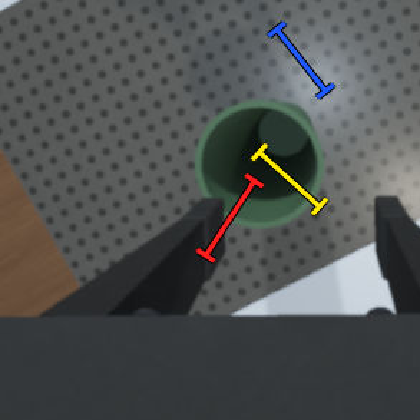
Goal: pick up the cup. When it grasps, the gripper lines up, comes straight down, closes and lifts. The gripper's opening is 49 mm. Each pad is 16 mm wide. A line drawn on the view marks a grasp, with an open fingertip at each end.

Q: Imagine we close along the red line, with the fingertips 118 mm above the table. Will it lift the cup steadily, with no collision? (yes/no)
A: no
